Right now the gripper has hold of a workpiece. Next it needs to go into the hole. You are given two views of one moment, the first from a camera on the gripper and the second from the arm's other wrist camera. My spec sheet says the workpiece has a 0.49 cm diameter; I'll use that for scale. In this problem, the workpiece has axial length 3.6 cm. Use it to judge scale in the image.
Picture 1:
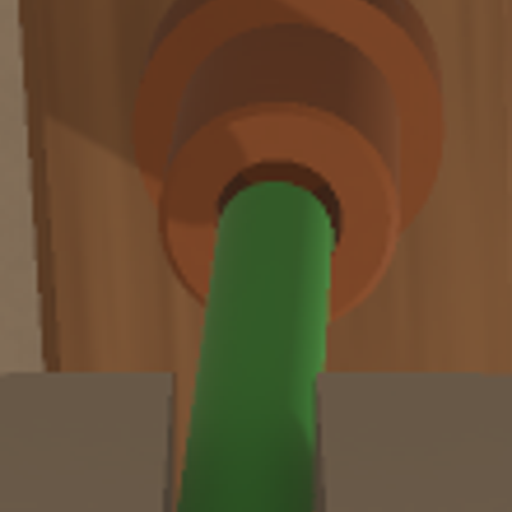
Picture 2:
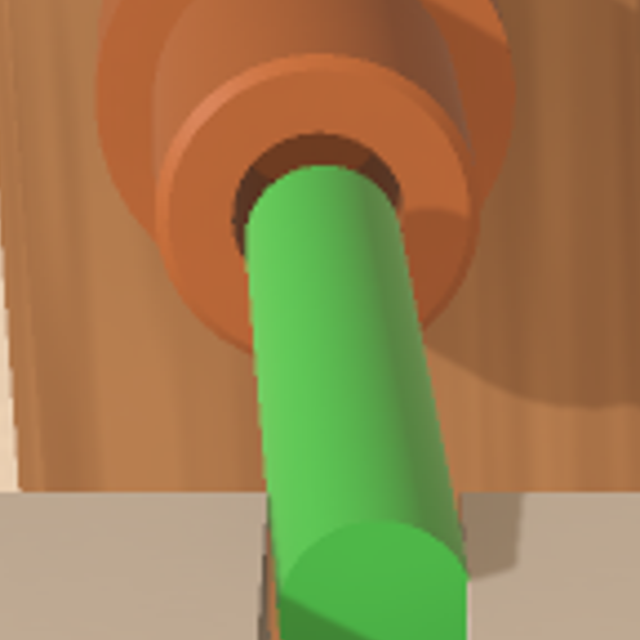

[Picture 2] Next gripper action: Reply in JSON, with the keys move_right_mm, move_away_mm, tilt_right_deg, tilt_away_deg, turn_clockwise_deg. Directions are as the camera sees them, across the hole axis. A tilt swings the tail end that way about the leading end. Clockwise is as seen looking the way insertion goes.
{"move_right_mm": -0.1, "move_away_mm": -0.1, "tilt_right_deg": 0, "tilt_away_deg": 3, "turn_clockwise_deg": 0}
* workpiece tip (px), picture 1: (274, 235)
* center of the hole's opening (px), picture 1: (278, 221)
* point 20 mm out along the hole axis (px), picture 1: (260, 380)
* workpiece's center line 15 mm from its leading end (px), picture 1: (260, 371)
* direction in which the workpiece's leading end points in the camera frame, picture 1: [0.04, -0.37, 0.93]
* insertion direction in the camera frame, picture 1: [0.04, -0.33, 0.94]
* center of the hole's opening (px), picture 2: (318, 216)
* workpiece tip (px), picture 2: (323, 241)
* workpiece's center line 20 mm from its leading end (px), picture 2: (349, 425)
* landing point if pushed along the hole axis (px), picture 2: (320, 219)
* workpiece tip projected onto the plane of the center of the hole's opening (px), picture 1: (276, 219)
